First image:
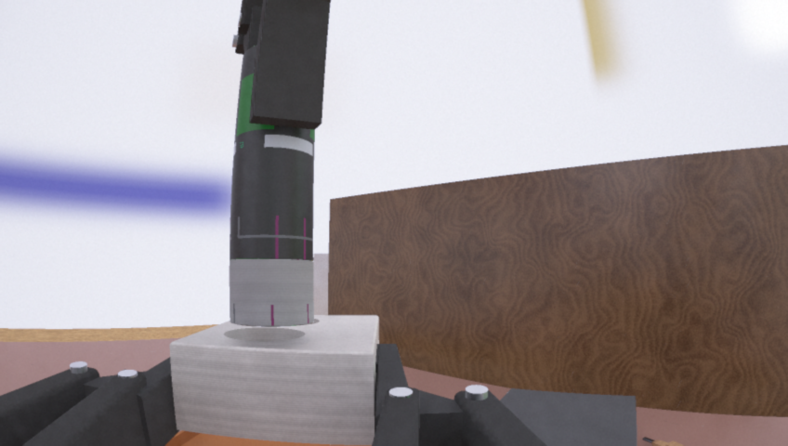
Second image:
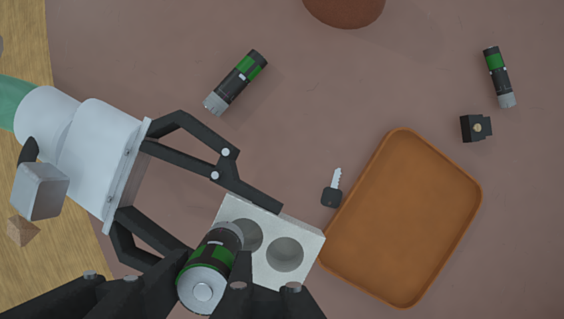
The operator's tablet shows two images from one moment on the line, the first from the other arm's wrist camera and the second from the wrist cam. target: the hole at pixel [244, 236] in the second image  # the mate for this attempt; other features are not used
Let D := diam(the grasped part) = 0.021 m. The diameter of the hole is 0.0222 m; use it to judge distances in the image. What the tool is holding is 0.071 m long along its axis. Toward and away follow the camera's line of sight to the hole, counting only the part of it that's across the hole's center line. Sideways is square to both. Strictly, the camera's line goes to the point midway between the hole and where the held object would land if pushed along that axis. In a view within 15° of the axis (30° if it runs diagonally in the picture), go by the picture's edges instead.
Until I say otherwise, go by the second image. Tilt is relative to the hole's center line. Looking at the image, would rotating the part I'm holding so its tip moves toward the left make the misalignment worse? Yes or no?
Yes
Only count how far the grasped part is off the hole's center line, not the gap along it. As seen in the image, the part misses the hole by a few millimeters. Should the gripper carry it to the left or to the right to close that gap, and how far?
To the right, 8.8 mm
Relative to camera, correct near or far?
Near
